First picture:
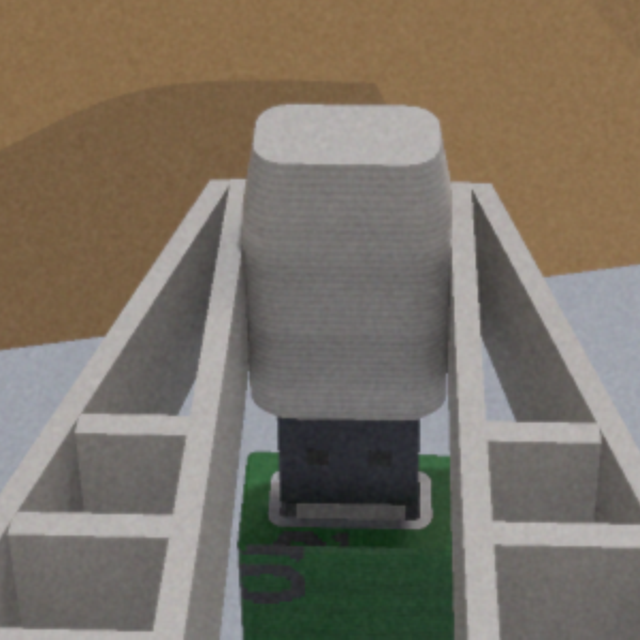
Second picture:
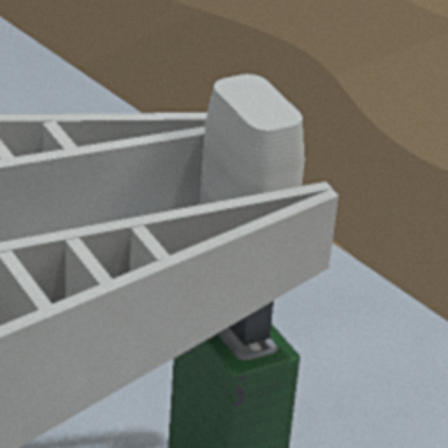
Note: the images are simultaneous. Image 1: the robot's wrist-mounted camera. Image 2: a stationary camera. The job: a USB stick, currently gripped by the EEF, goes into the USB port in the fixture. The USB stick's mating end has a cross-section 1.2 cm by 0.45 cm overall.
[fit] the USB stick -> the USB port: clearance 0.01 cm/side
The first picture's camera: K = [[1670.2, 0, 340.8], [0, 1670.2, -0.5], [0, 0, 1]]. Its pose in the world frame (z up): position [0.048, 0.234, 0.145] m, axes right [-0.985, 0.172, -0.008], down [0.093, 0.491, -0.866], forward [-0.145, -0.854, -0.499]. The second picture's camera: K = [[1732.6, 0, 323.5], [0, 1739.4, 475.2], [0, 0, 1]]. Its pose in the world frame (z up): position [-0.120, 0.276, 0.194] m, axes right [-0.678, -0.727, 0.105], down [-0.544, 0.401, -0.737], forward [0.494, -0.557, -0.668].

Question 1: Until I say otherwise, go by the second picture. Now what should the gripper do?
It's lined up and straight, so slide it straight in.
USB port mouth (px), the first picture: (350,498)
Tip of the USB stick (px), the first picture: (349,486)
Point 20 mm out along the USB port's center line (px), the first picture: (349,323)
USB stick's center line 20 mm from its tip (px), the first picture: (348,309)
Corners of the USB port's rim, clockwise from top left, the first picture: (282,477), (420,479), (420,520), (279,517)
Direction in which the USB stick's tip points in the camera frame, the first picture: [0.01, 0.87, 0.50]
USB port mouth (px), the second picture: (237,329)
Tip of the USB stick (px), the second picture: (238,321)
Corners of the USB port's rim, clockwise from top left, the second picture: (204,310), (232,302), (271,348), (243,356)
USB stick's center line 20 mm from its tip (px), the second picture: (248,208)
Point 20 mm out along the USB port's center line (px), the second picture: (247,217)
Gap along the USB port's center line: 1.5 mm
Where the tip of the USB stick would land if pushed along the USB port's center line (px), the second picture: (237,329)
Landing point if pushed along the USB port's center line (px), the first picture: (349,499)
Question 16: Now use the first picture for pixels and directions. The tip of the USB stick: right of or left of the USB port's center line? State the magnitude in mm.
0.1 mm left
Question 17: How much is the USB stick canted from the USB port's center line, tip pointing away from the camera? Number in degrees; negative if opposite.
0
